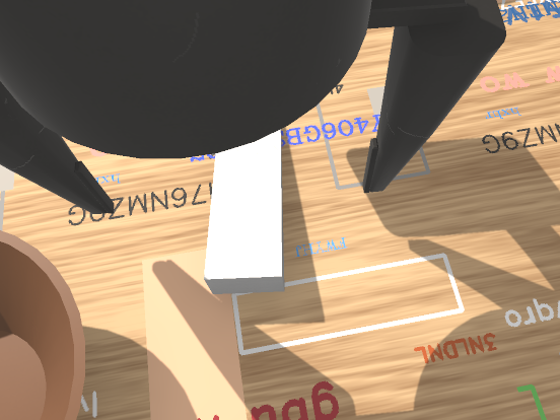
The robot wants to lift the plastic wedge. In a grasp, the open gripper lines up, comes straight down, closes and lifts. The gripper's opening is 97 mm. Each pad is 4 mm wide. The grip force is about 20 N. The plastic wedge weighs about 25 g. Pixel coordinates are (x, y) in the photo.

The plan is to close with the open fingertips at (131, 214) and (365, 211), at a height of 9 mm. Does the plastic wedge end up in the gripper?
Yes.
